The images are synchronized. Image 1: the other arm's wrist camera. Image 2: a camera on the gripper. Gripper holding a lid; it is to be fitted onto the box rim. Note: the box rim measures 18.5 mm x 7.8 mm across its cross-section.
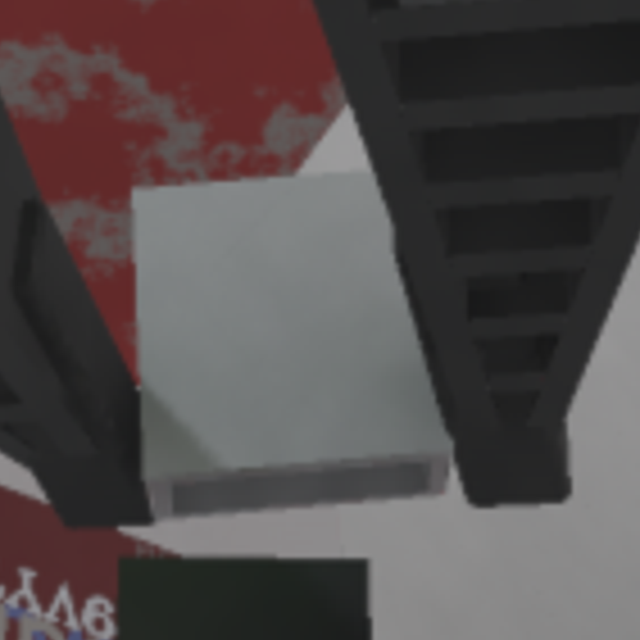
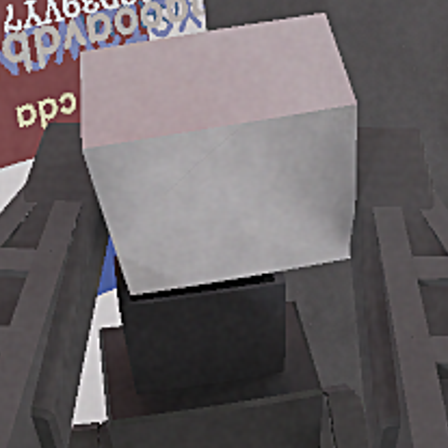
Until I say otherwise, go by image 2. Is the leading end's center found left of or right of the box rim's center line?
Right
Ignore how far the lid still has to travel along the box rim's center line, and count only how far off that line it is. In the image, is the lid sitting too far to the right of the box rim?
Yes
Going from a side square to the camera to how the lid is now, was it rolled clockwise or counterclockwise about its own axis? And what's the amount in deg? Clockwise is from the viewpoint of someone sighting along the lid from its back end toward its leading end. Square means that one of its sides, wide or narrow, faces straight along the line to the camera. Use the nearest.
1° counterclockwise
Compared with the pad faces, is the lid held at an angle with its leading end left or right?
Right
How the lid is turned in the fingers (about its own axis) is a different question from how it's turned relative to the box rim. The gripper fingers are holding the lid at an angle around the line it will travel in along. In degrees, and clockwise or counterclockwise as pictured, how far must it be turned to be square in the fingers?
10 degrees, clockwise
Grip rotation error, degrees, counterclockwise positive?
+10°
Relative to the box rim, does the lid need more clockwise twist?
No.
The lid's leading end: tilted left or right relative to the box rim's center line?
Right
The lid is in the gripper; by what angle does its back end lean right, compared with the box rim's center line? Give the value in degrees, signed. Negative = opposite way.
-4
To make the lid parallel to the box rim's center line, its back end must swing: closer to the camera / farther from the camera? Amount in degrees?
8° farther
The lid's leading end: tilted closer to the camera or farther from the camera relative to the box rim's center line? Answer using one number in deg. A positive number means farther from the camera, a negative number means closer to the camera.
8
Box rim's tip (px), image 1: (244, 575)
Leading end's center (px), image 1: (300, 488)
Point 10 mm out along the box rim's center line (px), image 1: (246, 446)
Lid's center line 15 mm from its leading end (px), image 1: (285, 297)
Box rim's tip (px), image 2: (197, 269)
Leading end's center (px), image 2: (234, 231)
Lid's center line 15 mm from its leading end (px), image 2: (219, 136)
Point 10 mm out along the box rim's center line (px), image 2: (191, 205)
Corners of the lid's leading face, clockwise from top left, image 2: (123, 204), (328, 170), (354, 258), (131, 296)
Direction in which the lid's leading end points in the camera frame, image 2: [0.06, 0.73, 0.68]
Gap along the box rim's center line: 6.3 mm
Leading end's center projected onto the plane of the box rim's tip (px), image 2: (236, 270)
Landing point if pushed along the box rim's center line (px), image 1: (300, 571)
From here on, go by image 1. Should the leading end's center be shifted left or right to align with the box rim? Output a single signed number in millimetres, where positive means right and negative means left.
-4.2
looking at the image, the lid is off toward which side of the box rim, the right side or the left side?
the right side
